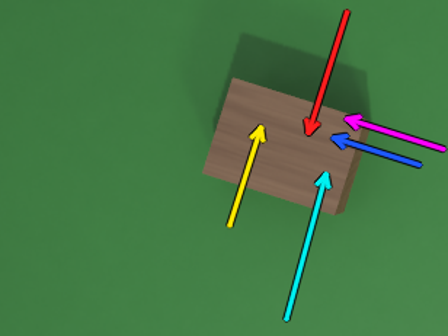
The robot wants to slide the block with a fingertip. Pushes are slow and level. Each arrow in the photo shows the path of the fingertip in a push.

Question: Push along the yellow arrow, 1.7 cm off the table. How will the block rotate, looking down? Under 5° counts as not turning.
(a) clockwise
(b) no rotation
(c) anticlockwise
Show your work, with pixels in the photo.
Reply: The push goes from (229, 225) to (260, 127).
In the photo, it goes mostly up.
The center of mass is at (290, 147). Projected to the push's height, it's at (286, 146).
The push's line passes left of the center of mass.
Pushing up, left of the center of mass, turns it clockwise.
Answer: a
